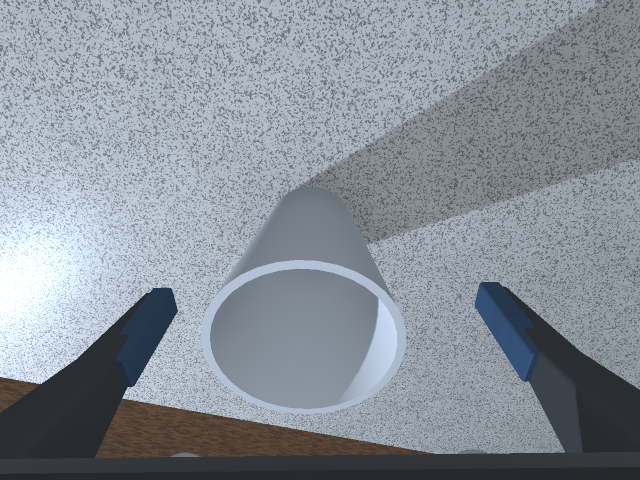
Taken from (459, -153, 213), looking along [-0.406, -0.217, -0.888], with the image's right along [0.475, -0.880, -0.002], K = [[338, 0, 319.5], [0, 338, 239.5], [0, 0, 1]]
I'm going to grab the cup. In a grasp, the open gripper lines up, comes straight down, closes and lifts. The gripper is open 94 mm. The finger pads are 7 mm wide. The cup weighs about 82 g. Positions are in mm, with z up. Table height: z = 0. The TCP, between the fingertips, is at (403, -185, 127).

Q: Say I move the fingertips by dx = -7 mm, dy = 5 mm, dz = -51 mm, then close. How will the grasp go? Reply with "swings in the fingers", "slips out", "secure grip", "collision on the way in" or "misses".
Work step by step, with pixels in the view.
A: Open fingertips: (203, 236) and (411, 232)
Their height above the table: 76 mm
Way in: clear.
The fingers overlap it by 38 mm from their tips.
They meet a corner or a slope.
That's too steep for friction to hold.
Answer: slips out

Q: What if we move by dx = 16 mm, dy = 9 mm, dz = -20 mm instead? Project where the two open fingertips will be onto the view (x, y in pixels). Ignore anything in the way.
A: (187, 219) and (463, 214)

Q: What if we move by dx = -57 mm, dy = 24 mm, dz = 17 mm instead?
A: (30, 429) and (320, 425)

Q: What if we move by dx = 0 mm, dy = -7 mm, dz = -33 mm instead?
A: (223, 256) and (456, 252)
